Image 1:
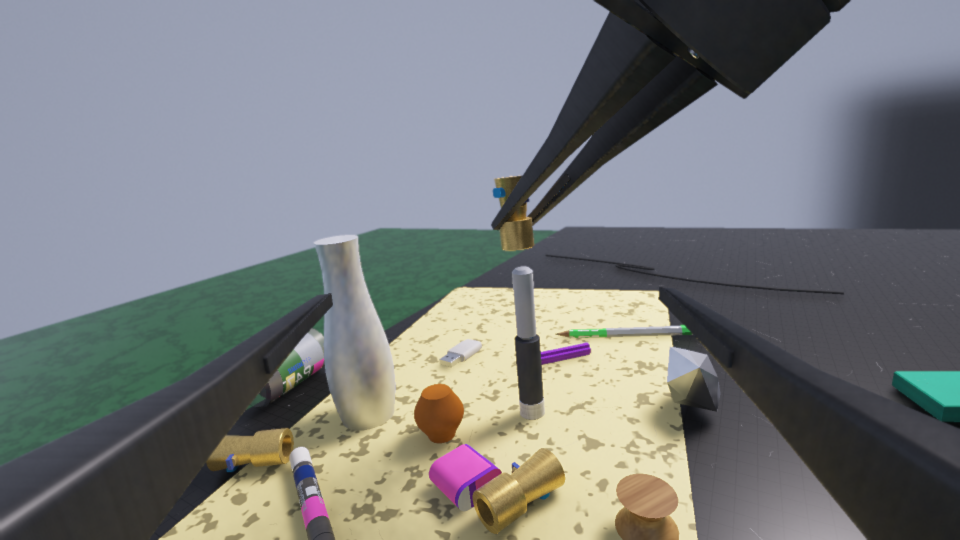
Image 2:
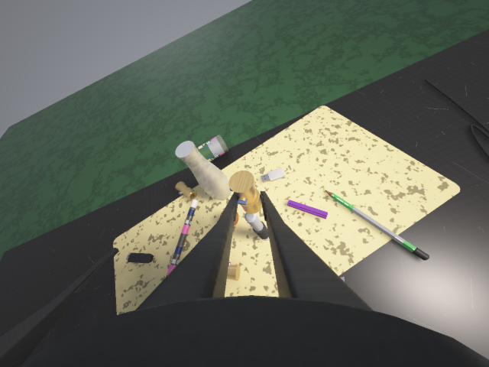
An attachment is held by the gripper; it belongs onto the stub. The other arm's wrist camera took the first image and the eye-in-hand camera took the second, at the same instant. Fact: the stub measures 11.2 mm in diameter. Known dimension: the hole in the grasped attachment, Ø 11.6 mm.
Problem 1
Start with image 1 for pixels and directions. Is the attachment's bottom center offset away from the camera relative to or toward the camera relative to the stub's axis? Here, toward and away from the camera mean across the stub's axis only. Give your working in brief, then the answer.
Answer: Image 1: bottom at (517, 247), stub at (521, 268)
Image 2: bottom at (252, 204), stub at (249, 215)
Let g be the gap along the axis, d the offset away from image 1's camera, and s the offset to the right in image 1
s ≈ -1.3 mm
In image 1 it looks 11.8 mm out along the axis: 0.96 g + 0.27 d = 11.8
In image 2 it looks 8.0 mm across the axis (right is positive): 0.99 d + 0.16 s = 8.0
Solving: g = 10.0 mm, d = 8.3 mm
So: away
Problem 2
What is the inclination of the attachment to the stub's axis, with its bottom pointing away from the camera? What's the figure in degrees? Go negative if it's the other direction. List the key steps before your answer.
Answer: If it were straight, the attachment would be seen about 77° from end-on
It's seen about 80° from end-on
Its back end leans 80 - 77 = 3° away from the camera, so its bottom points toward the camera
So: -3
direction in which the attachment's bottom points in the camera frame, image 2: [0.24, 0.52, 0.82]
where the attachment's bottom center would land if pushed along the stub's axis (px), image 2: (254, 208)
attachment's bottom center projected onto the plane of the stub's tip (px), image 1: (519, 264)
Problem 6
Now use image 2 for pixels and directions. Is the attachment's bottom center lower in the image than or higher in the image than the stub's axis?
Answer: higher
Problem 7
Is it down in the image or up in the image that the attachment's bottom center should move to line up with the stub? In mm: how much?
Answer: 6.9 mm down
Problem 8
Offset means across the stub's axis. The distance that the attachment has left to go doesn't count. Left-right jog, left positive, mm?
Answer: 5.0 mm
